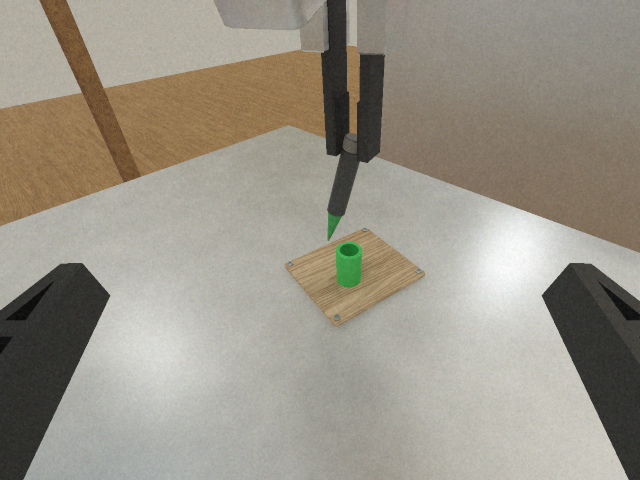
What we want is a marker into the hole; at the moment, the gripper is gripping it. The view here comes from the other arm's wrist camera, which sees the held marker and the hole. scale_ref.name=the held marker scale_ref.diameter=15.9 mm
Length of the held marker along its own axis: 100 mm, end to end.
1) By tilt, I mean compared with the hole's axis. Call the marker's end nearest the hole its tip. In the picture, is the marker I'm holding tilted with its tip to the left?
Yes

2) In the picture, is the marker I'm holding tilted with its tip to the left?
Yes

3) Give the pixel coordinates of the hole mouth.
x=349, y=249

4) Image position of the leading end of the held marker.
x=328, y=240

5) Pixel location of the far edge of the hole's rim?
x=348, y=243

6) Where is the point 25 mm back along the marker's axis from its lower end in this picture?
x=334, y=218

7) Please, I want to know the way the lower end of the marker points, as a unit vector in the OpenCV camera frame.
[-0.19, 0.75, 0.63]

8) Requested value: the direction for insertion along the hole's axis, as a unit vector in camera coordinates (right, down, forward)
[0.03, 0.78, 0.62]

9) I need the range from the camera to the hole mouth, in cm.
30.8 cm

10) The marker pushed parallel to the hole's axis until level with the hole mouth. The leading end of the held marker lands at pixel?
x=328, y=248

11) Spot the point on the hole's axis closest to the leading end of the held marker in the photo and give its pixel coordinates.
x=349, y=241
